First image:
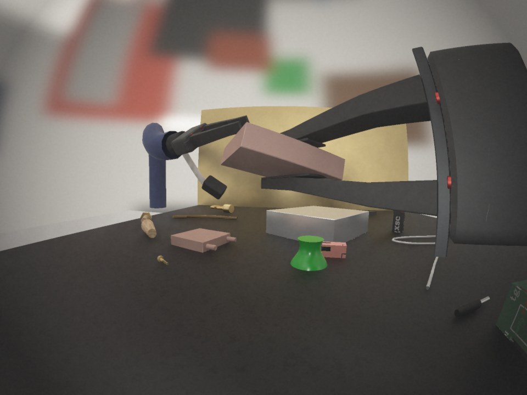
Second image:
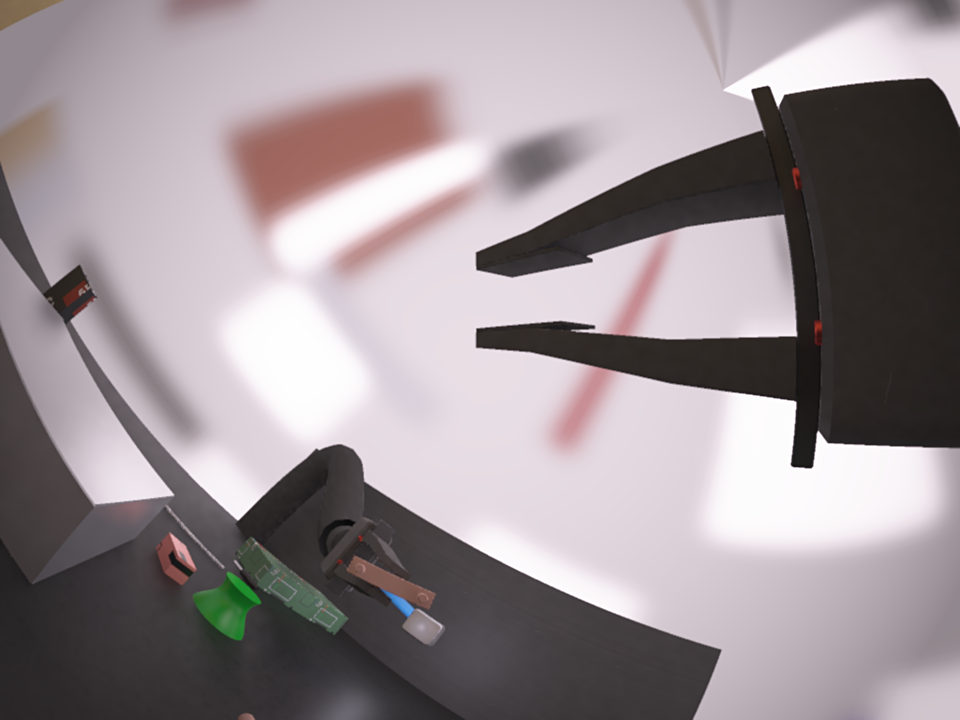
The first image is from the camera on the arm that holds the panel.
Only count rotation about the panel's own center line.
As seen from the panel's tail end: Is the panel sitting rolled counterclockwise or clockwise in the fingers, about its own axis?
Clockwise

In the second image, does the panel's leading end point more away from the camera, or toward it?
Toward
